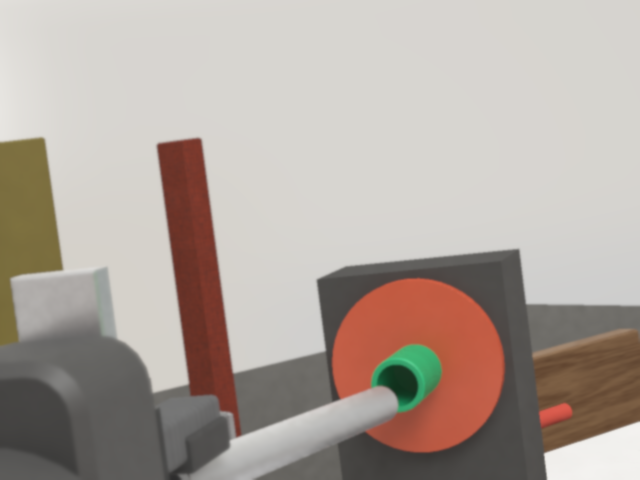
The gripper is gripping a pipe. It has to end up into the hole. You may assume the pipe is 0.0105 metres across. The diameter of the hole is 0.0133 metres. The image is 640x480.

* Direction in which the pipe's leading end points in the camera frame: [0.42, -0.05, 0.91]
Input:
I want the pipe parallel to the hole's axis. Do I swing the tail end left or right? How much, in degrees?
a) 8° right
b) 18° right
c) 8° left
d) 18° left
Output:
a
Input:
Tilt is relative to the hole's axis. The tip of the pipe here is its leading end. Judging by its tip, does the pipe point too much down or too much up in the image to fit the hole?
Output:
down
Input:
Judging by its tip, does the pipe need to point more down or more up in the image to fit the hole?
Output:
up
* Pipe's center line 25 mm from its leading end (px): (346, 418)
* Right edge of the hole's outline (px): (418, 386)
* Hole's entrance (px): (397, 385)
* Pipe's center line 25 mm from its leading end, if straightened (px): (358, 423)
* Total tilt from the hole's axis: 9°
